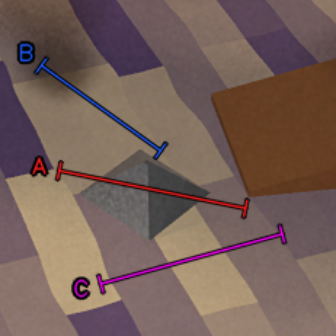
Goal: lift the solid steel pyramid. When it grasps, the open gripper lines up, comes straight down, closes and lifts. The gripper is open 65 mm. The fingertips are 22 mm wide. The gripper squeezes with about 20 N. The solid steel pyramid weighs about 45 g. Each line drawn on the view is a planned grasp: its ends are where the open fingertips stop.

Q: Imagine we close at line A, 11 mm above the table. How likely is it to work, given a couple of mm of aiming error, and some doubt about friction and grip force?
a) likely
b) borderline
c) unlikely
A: c
